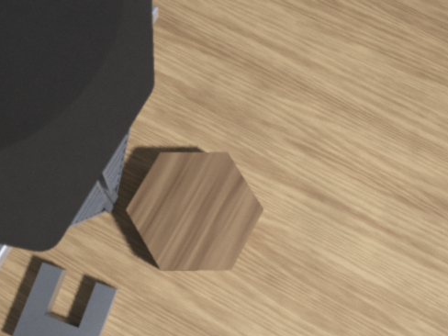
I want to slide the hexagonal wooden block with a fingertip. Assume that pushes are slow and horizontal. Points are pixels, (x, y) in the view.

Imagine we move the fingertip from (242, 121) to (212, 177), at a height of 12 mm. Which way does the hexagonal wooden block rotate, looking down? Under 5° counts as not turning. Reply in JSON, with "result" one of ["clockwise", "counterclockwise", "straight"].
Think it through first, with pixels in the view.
In the view, it goes mostly down.
The center of mass is at (193, 212).
The push's line passes through the center of mass.
Pushing down, through the center of mass, slides it with almost no turn.
Answer: {"result": "straight"}
